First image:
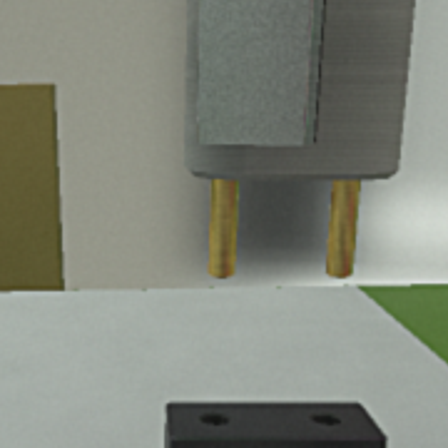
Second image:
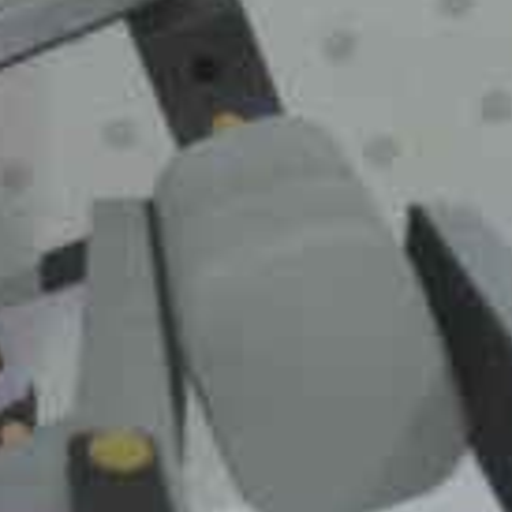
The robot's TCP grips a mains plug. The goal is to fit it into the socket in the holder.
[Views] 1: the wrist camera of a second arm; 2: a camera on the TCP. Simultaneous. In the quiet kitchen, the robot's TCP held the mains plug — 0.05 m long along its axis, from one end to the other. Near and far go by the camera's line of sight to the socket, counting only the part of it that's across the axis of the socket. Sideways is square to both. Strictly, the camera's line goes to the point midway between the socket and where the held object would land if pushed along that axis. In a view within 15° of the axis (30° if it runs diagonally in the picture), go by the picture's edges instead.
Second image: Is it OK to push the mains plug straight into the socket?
Yes. It's lined up and straight, so slide it straight in.

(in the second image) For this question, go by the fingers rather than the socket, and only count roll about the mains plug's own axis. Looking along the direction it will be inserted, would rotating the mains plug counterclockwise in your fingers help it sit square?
No

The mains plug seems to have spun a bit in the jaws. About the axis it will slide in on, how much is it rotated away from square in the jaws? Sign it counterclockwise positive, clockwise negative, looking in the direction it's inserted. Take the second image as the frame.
23°
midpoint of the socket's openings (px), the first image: [271, 418]
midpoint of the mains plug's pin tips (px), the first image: [280, 276]
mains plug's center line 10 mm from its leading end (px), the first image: [283, 214]
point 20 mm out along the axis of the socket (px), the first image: [277, 305]
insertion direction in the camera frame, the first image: [0.00, 0.95, 0.30]
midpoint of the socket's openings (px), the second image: [227, 126]
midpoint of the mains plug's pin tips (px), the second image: [251, 189]
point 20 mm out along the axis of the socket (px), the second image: [245, 174]
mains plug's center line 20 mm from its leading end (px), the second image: [274, 253]
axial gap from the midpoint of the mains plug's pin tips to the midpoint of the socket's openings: 24.8 mm
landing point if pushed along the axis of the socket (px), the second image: [228, 127]
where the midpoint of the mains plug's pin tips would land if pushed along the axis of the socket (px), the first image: [271, 418]
